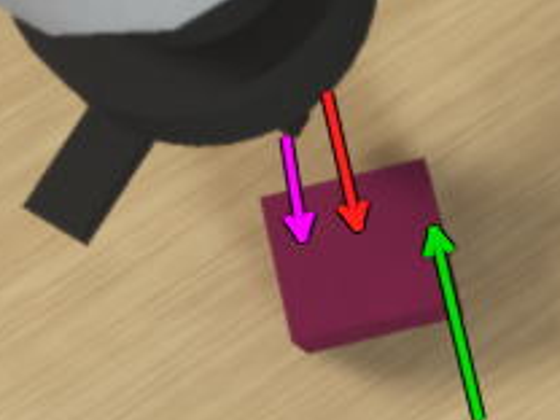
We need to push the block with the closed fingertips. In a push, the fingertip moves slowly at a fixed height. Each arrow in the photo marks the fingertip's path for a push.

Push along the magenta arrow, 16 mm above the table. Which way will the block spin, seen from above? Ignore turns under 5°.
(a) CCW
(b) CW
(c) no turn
a

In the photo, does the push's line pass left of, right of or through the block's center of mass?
Left of it
